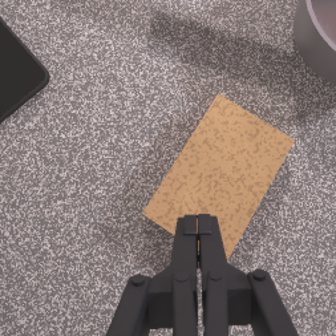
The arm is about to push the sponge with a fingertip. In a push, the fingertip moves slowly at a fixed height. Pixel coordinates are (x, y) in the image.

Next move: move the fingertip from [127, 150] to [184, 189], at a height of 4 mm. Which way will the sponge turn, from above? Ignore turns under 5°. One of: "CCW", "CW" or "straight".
CCW
